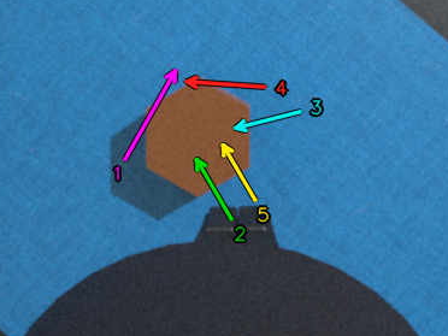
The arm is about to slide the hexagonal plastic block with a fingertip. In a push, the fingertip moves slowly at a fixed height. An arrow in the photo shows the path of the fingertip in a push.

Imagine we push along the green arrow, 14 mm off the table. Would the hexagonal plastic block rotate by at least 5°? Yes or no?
Yes
